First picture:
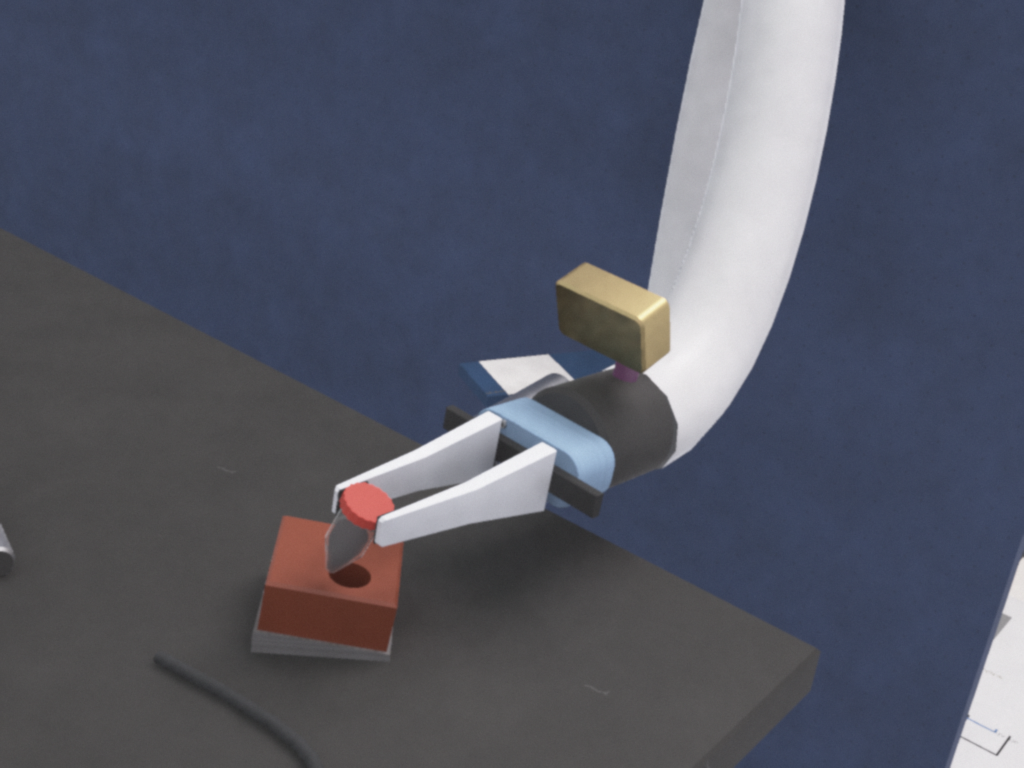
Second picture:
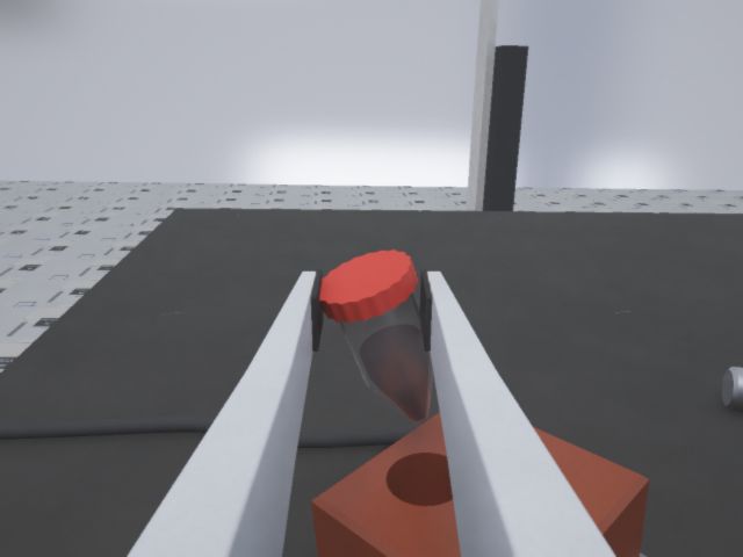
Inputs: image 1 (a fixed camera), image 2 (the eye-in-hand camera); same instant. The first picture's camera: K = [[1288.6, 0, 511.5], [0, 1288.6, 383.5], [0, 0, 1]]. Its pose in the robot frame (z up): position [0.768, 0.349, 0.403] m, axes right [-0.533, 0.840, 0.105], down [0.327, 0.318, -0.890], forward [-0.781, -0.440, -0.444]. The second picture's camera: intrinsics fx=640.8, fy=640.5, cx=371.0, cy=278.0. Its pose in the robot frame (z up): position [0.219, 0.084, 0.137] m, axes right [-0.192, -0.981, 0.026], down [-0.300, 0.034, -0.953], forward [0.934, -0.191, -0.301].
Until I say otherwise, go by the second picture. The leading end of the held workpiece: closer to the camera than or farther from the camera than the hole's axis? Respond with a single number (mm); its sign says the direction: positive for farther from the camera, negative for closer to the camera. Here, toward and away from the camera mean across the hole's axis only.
14.2
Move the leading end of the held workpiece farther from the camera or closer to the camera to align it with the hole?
closer
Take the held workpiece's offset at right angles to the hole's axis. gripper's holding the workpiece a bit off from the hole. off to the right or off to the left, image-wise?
to the left
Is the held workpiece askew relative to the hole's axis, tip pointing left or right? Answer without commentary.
right
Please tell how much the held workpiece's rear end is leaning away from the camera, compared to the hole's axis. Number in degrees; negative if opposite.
-5
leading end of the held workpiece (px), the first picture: (330, 569)
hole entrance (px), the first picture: (349, 574)
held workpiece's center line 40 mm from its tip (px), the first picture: (363, 511)
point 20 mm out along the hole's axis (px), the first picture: (357, 540)
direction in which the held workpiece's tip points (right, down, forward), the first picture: [-0.45, 0.73, 0.51]
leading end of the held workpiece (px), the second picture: (419, 417)
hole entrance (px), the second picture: (425, 477)
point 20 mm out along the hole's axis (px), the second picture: (423, 413)
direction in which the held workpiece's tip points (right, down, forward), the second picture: [0.33, 0.84, 0.42]
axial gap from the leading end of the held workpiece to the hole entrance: 8.7 mm
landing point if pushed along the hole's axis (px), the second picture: (420, 443)
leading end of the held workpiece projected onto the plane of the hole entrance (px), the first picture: (327, 584)
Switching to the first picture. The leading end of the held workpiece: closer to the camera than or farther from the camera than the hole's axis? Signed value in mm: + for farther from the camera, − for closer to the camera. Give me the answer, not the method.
-10.6
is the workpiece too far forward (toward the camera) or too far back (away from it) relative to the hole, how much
too far forward, 10.6 mm
